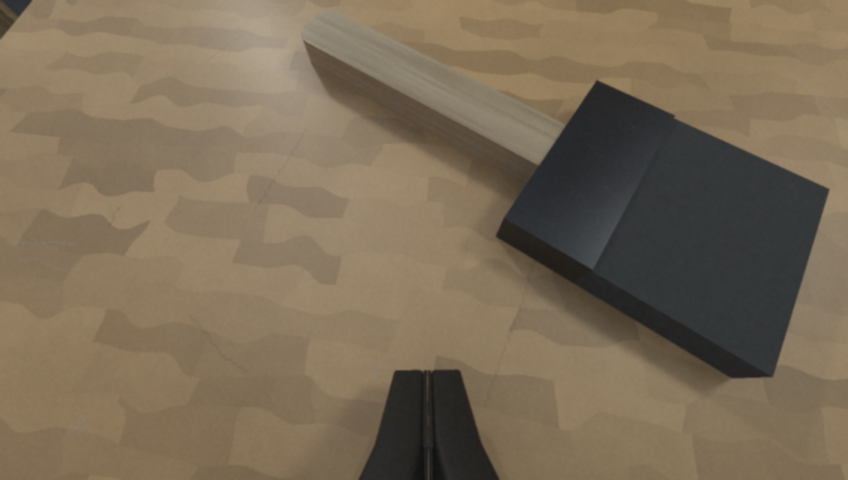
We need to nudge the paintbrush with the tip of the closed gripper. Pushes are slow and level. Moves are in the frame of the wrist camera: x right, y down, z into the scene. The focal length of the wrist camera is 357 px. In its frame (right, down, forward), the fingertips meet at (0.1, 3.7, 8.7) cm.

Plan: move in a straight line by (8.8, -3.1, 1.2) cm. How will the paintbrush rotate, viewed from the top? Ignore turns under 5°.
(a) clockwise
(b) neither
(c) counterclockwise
c
